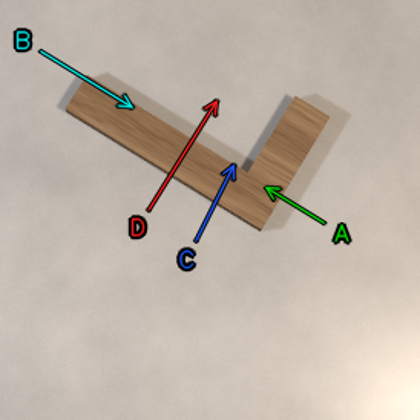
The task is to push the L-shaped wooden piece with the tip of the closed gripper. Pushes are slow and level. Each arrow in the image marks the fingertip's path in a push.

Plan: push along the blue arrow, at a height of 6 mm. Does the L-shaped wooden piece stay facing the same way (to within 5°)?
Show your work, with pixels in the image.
The push goes from [196, 241] to [233, 165].
In the image, it goes mostly up.
The center of mass is at [206, 151].
The push's line passes right of the center of mass.
Pushing up, right of the center of mass, turns it counterclockwise.
Answer: No
